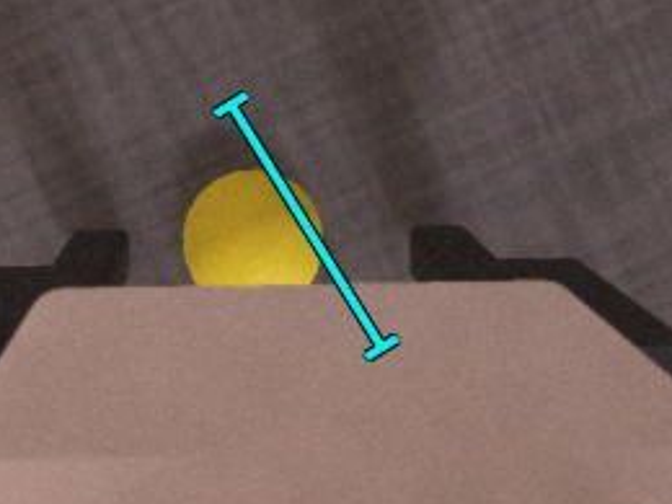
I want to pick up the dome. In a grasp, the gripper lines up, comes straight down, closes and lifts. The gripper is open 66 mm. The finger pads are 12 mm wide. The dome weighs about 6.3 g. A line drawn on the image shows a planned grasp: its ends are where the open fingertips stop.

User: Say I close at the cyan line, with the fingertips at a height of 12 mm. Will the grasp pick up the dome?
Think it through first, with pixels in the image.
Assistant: Open fingertips: (231, 104) and (381, 347)
Way in: clear.
The fingers overlap it by 3 mm from their tips.
They meet a corner or a slope.
That's too steep for friction to hold.
Answer: No.
